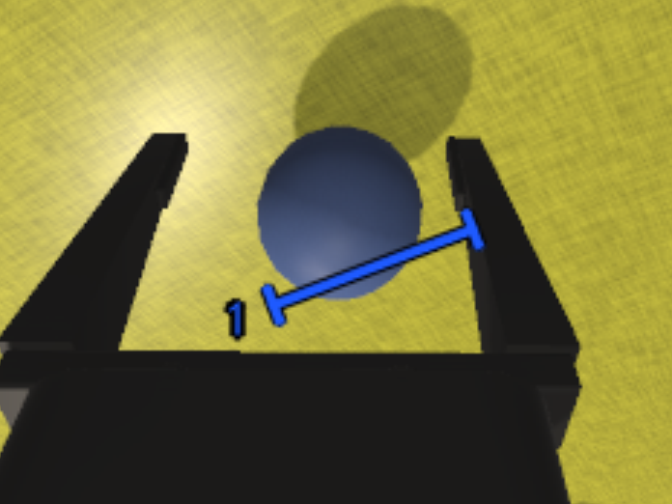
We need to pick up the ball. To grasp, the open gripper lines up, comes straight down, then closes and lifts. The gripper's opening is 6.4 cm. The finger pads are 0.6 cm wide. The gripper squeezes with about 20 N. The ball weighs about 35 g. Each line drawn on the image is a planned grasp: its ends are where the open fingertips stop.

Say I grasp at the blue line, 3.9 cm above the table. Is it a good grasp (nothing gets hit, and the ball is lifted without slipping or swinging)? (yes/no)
no
